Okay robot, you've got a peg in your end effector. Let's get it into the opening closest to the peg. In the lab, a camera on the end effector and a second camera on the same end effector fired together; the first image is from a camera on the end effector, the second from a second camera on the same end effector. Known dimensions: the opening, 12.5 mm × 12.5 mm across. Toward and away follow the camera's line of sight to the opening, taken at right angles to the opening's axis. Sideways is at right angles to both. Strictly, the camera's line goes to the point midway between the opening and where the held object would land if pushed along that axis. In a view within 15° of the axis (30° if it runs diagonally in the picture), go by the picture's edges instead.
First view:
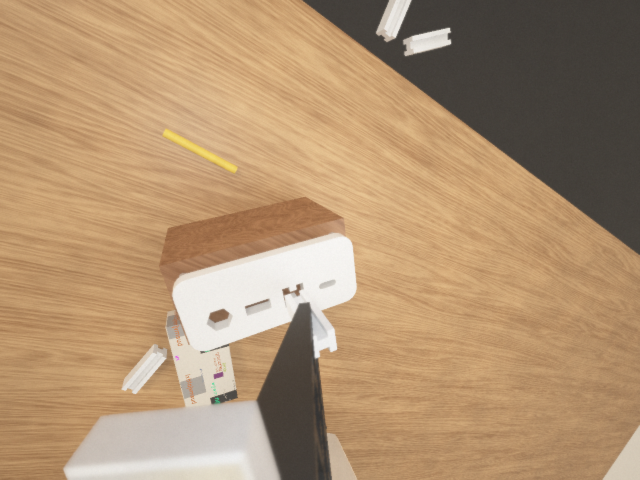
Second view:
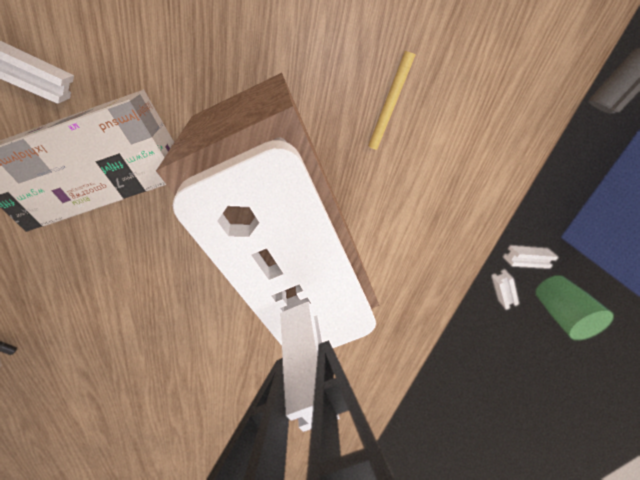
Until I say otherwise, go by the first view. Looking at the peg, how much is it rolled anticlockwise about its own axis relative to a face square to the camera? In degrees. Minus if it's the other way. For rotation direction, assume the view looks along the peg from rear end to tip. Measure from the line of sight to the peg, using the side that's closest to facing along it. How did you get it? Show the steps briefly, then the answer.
Across its tip, its midline runs from (286, 304) to (306, 297)
Square to the camera, that would run from (287, 307) to (305, 295)
So it's rolled about 18° clockwise
Answer: -18
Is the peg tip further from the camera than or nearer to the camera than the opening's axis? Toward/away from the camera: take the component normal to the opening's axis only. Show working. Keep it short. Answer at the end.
The first view: tip at (296, 301), opening at (294, 295)
The second view: tip at (300, 316), opening at (291, 299)
Let g be the gap along the axis, d the offset away from the first view's camera, and s the offset to the right in the first view
s ≈ -0.8 mm
In the first view it looks 3.4 mm out along the axis: 0.55 g + 0.83 d = 3.4
In the second view it looks 2.7 mm across the axis (right is positive): -0.78 d + 0.63 s = 2.7
Solving: g = 12.4 mm, d = -4.1 mm
Answer: Nearer
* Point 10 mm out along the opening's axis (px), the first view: (299, 303)
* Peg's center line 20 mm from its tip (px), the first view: (309, 322)
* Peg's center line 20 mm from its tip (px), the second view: (306, 363)
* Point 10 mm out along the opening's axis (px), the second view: (293, 318)
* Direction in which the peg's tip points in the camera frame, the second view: [-0.15, -0.57, 0.81]
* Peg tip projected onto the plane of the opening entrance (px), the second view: (297, 293)
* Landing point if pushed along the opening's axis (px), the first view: (289, 290)
